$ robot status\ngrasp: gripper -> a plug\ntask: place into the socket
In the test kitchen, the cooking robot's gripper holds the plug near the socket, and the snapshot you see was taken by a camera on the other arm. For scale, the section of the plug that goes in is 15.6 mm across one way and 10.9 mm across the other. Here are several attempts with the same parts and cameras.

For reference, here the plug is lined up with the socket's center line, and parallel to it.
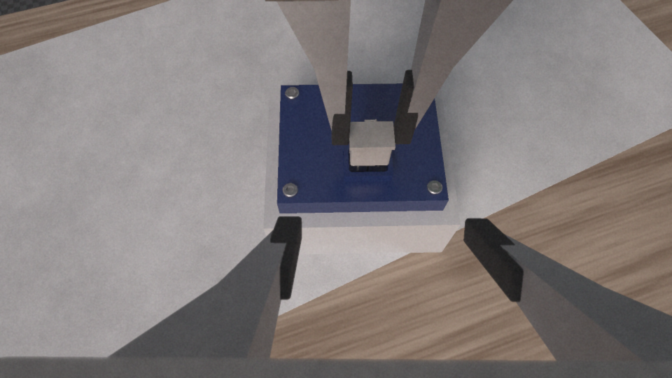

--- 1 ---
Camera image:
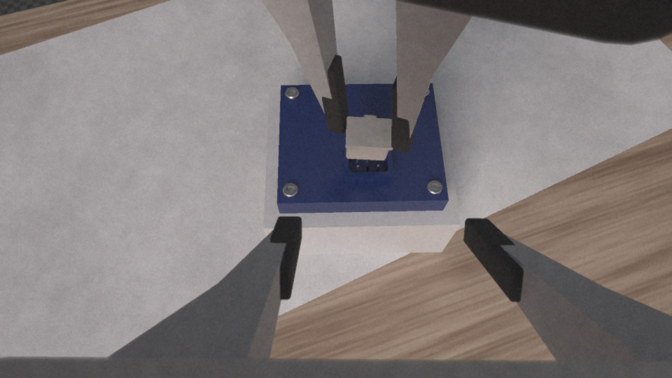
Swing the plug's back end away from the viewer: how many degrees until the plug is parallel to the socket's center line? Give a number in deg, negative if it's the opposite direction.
10
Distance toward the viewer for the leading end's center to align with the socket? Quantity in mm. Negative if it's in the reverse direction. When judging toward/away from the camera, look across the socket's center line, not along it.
-0.9
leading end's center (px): (366, 146)
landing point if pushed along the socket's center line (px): (364, 160)
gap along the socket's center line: 11.7 mm

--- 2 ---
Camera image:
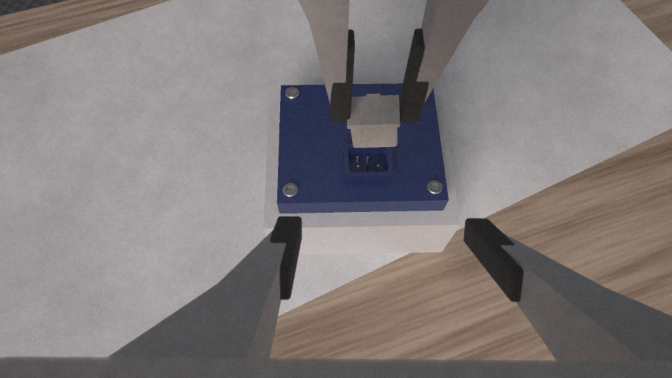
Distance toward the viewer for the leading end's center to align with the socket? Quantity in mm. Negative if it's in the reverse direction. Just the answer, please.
-5.2
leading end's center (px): (374, 134)
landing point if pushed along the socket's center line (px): (369, 170)
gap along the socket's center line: 28.3 mm
